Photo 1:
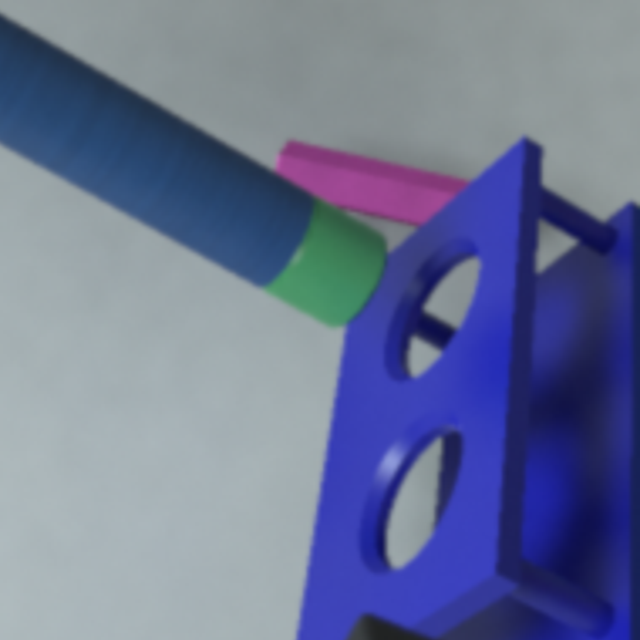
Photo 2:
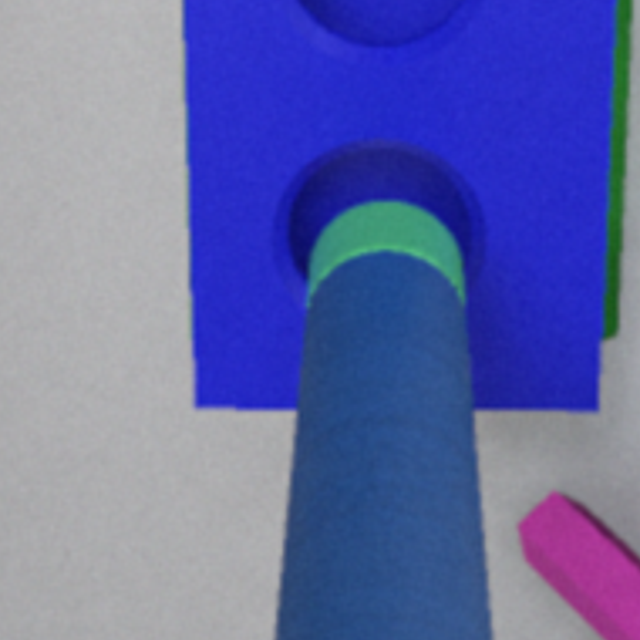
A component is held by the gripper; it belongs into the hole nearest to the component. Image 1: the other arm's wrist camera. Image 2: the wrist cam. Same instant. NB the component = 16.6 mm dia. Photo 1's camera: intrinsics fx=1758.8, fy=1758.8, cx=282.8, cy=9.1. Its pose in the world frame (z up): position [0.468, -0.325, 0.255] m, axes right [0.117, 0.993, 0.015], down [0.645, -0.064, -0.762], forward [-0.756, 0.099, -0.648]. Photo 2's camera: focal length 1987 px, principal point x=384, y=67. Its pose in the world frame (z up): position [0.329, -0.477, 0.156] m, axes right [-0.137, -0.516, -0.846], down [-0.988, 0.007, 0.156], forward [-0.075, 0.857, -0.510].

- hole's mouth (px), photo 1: x=430, y=308
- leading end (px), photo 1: x=360, y=282
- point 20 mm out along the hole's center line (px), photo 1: x=325, y=249
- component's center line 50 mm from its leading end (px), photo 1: x=83, y=125
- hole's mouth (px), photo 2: x=379, y=240
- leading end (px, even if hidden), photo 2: x=386, y=269
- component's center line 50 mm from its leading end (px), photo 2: x=384, y=500
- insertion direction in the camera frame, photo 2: [0.00, -0.30, 0.95]
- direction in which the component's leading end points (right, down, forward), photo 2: [0.00, -0.30, 0.95]
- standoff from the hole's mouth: 13 mm
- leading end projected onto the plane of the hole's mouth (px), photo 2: x=386, y=225
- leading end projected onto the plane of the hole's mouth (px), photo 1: x=426, y=319
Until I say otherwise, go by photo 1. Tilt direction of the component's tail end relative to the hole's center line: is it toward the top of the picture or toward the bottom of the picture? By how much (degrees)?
up, 0.1°
